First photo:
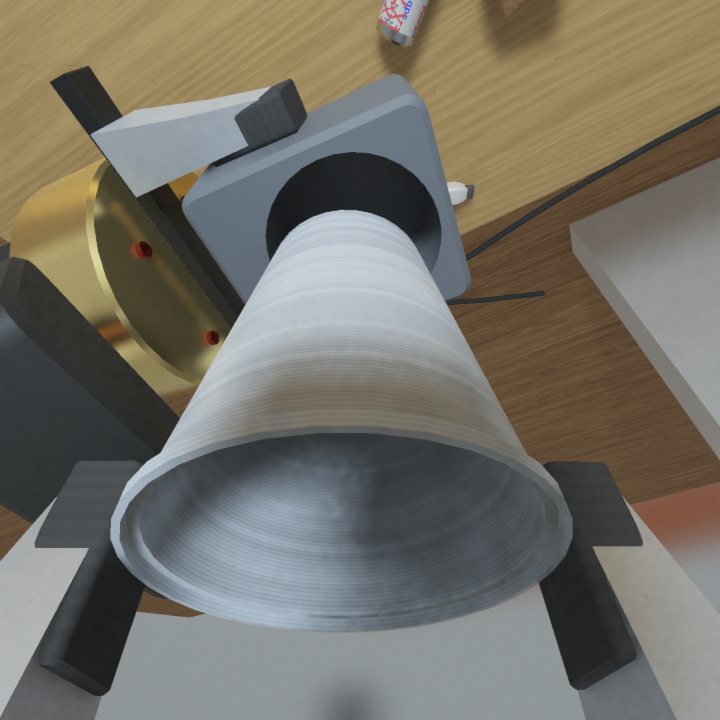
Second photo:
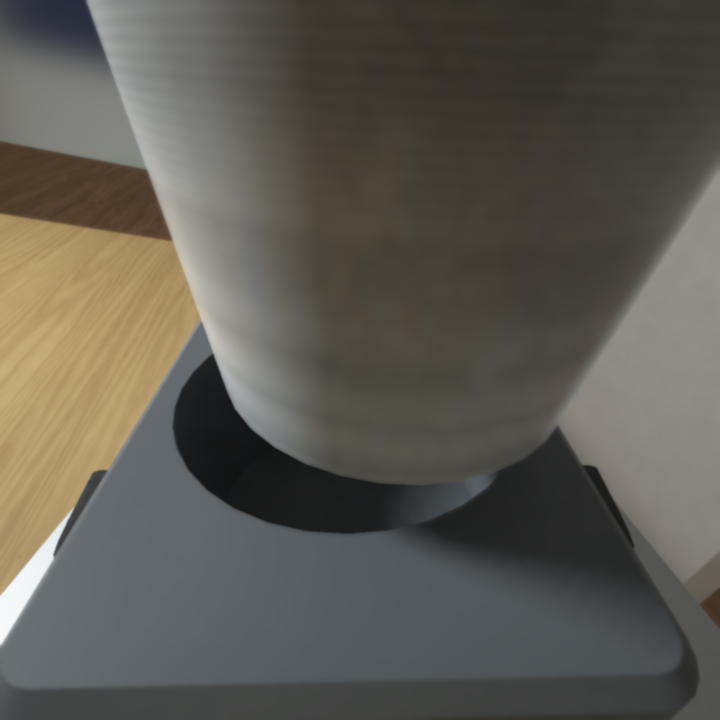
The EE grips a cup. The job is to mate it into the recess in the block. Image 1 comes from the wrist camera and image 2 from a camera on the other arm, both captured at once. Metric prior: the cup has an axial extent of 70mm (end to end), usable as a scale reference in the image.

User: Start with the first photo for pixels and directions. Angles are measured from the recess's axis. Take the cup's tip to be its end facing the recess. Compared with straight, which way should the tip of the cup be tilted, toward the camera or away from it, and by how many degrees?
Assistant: Away from the camera, 1.9°
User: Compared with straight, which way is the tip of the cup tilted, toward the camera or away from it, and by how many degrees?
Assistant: Toward the camera, 1.9°
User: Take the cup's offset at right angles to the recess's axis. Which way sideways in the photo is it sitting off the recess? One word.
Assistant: left
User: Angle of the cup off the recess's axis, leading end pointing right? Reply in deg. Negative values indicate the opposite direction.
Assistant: 1.4
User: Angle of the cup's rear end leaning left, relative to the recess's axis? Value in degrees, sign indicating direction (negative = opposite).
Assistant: 1.4
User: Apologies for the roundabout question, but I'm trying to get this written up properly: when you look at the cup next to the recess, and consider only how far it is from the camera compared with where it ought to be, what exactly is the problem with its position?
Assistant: It's too far from the camera
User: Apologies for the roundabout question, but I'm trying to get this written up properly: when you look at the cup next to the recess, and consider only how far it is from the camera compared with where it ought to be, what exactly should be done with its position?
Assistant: Move it closer to the camera
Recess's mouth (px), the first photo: (354, 245)
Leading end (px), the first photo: (348, 284)
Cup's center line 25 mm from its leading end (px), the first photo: (347, 347)
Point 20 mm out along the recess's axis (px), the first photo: (356, 285)
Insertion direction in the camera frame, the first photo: [-0.04, -0.65, 0.76]
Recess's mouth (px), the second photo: (348, 387)
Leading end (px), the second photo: (392, 352)
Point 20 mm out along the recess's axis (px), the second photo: (347, 245)
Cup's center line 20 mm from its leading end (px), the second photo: (410, 175)
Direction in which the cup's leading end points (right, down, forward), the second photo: [-0.04, 0.82, 0.58]
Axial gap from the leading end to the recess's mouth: 8.3 mm
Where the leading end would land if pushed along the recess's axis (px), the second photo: (389, 406)
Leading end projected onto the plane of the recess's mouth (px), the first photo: (347, 268)
